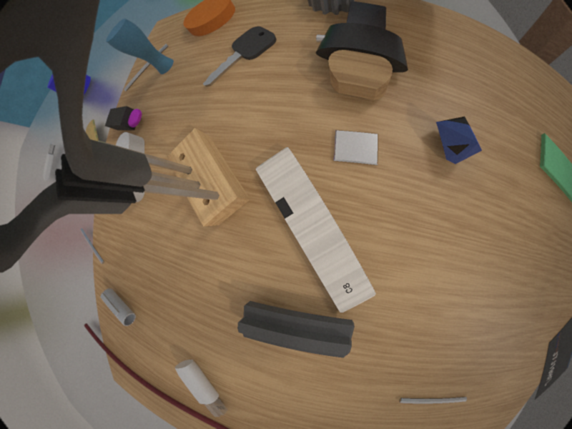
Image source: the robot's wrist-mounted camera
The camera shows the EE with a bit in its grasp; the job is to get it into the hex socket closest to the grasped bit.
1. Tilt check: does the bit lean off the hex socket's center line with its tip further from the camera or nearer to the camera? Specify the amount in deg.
0°
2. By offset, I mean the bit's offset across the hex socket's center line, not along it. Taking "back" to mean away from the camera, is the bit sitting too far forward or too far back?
too far forward
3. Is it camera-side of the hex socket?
Yes.
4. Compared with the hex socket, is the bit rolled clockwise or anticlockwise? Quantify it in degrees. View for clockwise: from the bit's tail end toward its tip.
Hard to tell from this view: somewhere between 12° clockwise and 24° anticlockwise. I'd look again from closer, or from another side.
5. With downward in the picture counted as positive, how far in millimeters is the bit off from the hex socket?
-3 mm
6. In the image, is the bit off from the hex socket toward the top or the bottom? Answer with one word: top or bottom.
top
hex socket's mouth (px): (206, 201)
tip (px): (216, 195)
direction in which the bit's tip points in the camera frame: [0.24, 0.00, 0.97]
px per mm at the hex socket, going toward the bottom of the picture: 2.2
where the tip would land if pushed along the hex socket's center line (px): (221, 196)
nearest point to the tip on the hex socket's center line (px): (199, 200)
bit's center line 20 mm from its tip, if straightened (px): (186, 191)
